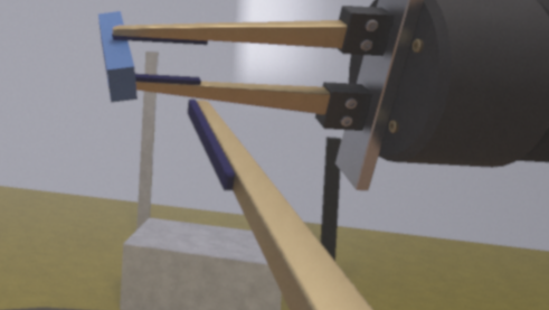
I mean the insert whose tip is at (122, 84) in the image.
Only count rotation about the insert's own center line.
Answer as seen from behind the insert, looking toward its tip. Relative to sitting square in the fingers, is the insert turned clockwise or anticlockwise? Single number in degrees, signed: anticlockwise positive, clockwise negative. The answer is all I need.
-11.2
